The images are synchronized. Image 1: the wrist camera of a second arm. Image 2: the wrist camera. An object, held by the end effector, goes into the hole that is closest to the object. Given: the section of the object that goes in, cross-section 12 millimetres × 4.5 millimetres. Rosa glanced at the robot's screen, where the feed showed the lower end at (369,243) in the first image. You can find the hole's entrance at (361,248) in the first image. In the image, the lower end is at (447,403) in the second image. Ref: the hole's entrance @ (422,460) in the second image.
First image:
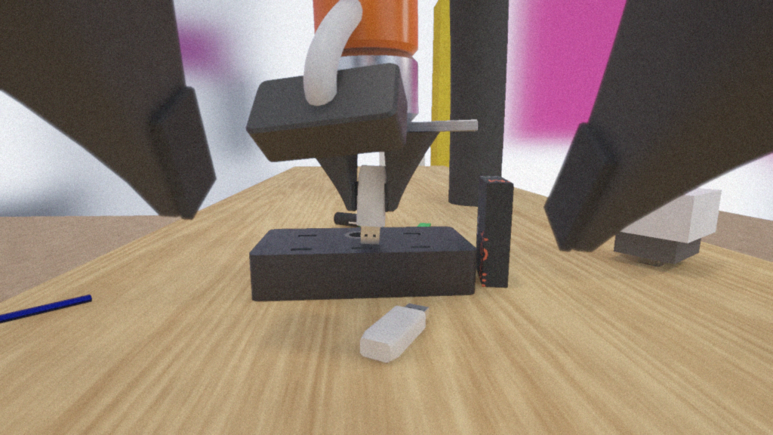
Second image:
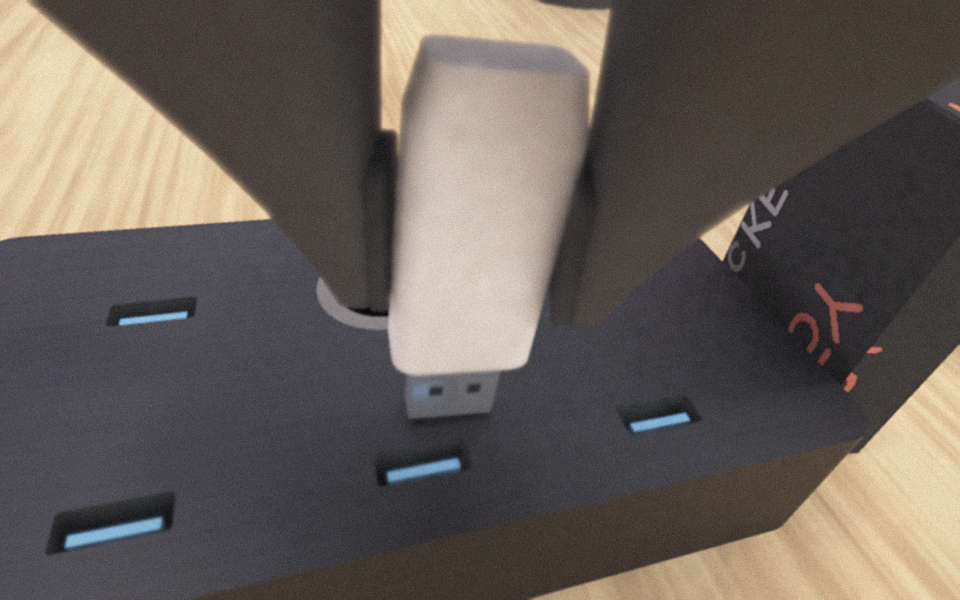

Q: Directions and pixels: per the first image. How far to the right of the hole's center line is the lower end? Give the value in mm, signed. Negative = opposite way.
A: 5
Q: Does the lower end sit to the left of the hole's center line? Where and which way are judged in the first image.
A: No
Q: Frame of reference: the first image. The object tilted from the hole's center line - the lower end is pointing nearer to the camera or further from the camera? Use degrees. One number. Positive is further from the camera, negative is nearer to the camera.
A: -1
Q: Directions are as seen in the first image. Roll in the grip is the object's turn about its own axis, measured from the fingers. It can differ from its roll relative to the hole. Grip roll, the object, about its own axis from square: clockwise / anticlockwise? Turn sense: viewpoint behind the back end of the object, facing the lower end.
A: Anticlockwise
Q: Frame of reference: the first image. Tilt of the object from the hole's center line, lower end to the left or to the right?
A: Left
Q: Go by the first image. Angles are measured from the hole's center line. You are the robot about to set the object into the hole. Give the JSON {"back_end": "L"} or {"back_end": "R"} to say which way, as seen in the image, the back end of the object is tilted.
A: {"back_end": "R"}
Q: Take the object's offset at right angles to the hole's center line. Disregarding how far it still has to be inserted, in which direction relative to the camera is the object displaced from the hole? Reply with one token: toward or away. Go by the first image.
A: away
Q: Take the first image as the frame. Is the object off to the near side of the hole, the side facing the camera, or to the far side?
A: far
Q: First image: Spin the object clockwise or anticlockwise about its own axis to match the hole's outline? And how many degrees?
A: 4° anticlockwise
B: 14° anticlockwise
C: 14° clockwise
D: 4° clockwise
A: A
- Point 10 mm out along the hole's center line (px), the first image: (361,232)
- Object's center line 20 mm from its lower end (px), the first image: (371,212)
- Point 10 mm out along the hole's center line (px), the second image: (425,414)
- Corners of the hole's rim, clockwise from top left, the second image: (372,453), (463,435), (473,468), (378,487)
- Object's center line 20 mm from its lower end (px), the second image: (465,298)
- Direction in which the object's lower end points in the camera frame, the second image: [-0.15, 0.77, 0.62]
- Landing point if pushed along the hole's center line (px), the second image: (447,406)
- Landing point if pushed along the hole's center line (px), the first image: (369,244)
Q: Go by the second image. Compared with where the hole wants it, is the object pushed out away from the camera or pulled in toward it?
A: Pushed out
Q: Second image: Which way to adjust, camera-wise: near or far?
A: Near.
